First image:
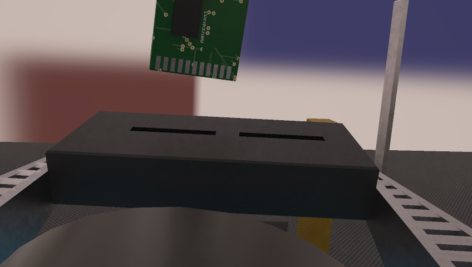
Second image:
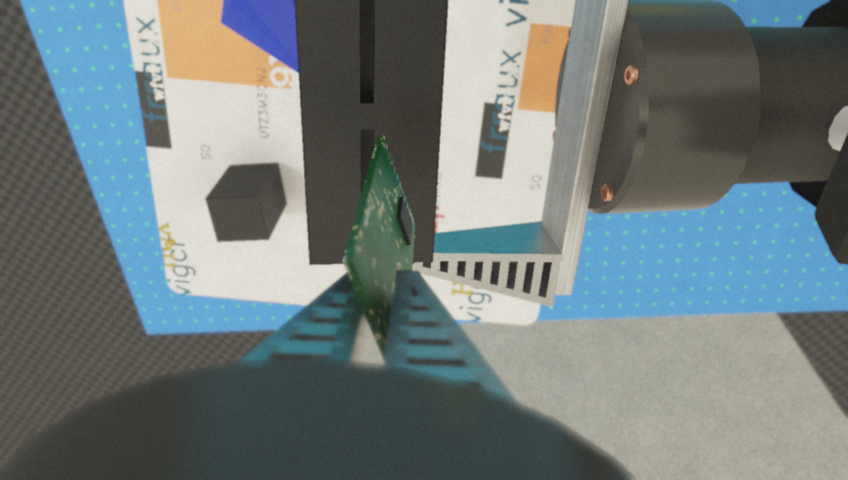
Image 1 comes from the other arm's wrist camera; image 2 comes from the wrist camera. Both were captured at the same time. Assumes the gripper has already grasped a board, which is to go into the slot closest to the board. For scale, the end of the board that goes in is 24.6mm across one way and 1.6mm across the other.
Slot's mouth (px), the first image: (173, 130)
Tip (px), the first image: (193, 75)
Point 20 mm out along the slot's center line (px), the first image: (172, 67)
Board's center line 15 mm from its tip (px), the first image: (201, 20)
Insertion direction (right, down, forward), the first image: [-0.05, 0.94, 0.34]
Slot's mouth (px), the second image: (367, 174)
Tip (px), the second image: (397, 181)
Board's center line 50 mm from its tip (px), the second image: (383, 273)
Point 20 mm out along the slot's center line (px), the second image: (370, 208)
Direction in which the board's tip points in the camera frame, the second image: [0.01, -0.41, 0.91]
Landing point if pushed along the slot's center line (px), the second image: (391, 150)
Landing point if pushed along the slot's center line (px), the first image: (193, 139)
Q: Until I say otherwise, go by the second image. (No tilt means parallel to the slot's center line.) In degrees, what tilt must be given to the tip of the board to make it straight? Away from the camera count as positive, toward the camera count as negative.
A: -7°
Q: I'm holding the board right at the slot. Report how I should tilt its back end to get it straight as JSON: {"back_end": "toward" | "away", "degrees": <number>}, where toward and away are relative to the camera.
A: {"back_end": "away", "degrees": 7}
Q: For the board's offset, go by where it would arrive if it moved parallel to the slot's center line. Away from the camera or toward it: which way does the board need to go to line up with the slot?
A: away
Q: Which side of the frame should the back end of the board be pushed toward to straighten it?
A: Right
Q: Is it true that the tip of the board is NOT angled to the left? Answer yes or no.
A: yes
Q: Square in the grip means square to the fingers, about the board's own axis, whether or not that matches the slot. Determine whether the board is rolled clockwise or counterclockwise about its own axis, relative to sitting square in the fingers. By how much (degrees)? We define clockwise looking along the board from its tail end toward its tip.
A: Counterclockwise, 20°
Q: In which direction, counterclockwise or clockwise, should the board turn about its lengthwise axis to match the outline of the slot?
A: Clockwise
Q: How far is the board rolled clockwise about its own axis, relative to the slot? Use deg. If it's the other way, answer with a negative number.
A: -20
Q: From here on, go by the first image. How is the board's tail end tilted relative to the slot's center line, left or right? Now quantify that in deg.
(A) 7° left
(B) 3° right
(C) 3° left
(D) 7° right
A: D
